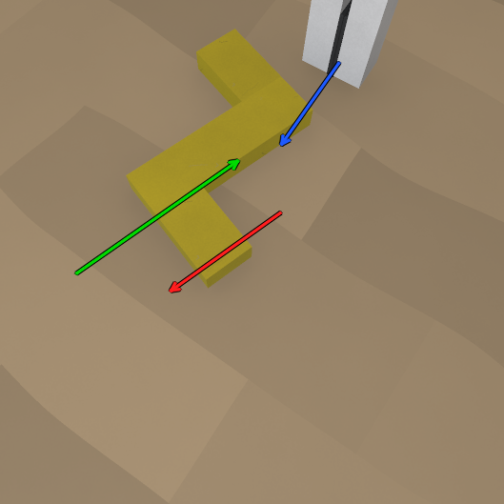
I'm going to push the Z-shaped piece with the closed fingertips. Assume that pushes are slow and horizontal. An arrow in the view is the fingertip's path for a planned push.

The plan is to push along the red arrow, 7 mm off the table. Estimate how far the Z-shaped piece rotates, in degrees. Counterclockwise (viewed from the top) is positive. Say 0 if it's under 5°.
-29
